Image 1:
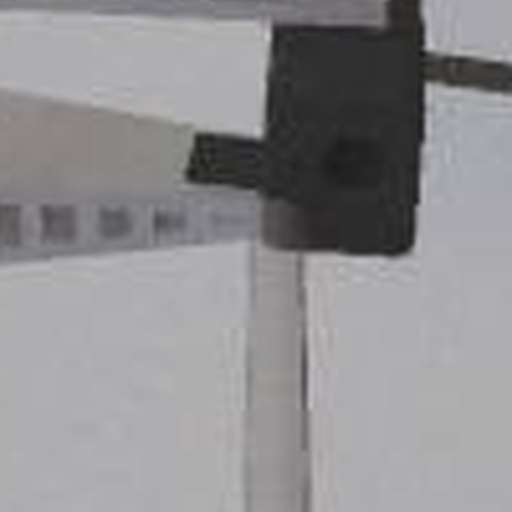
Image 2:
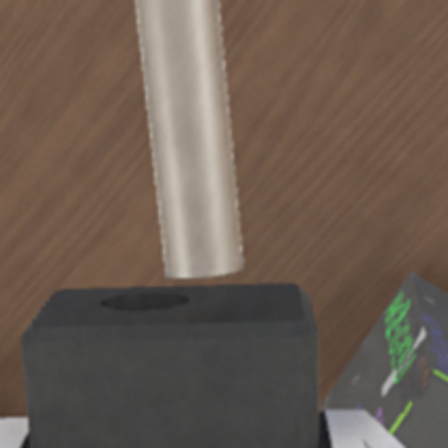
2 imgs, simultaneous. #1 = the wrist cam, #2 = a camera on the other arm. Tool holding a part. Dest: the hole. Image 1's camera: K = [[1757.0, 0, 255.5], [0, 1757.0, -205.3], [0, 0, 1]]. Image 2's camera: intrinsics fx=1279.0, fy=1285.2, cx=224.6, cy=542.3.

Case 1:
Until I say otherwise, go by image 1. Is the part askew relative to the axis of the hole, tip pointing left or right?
Left
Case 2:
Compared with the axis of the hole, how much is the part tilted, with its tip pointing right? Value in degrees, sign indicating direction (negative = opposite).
-3
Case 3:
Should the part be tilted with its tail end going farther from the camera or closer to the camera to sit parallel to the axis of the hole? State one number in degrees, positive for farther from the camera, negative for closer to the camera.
4
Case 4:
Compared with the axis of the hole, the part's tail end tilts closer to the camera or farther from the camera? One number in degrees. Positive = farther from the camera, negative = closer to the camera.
-4
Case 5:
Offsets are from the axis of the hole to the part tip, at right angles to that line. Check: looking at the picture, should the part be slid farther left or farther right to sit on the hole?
Farther right
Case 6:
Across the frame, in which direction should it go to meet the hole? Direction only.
right
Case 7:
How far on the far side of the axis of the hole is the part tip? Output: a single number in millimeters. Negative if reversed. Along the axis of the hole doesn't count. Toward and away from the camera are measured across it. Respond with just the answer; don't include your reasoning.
5.8
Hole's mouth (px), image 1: [354, 164]
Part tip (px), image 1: [276, 221]
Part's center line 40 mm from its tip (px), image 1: [276, 486]
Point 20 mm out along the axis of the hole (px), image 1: [351, 287]
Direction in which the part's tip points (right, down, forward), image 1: [0.01, -0.42, 0.91]
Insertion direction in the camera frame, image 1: [0.07, -0.48, 0.88]
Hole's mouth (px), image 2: [145, 301]
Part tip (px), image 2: [204, 271]
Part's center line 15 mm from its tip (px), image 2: [185, 79]
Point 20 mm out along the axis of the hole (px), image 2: [133, 65]
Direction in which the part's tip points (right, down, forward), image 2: [0.10, 0.94, 0.33]
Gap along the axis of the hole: 4.1 mm
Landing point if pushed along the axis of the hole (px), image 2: [206, 320]
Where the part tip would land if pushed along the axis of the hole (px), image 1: [278, 197]
